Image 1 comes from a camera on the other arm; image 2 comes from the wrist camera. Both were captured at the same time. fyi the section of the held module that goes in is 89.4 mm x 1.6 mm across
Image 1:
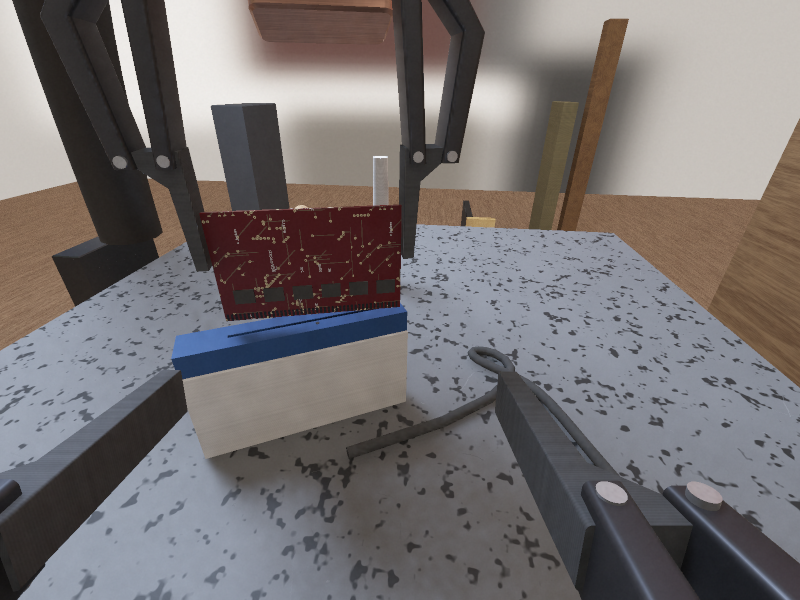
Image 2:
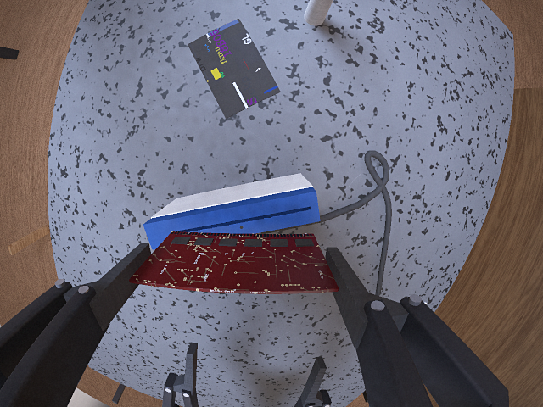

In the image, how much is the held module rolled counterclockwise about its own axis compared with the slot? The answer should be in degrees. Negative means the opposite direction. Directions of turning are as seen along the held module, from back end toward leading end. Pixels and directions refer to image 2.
-11.6
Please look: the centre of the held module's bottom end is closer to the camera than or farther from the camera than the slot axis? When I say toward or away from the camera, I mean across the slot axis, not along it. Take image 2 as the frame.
Farther
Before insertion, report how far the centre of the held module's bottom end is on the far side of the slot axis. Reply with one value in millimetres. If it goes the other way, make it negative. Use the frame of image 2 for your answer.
5.3
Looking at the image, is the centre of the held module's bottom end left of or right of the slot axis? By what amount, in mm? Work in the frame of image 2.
Right, 2.4 mm
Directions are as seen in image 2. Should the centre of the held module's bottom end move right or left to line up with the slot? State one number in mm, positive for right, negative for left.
-2.4
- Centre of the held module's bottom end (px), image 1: [316, 313]
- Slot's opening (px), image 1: [316, 319]
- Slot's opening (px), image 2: [240, 221]
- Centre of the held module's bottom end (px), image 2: [240, 234]
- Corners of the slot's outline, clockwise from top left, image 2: [178, 230], [307, 207], [307, 210], [179, 233]
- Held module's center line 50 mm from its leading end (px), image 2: [228, 283]
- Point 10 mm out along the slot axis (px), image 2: [238, 227]
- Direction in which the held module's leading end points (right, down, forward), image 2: [-0.01, -0.28, 0.96]
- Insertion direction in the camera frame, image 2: [-0.01, -0.28, 0.96]
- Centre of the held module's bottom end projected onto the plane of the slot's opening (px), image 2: [241, 229]
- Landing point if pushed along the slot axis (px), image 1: [317, 325]
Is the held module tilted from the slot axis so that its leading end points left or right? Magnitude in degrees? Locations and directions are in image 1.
0.0°
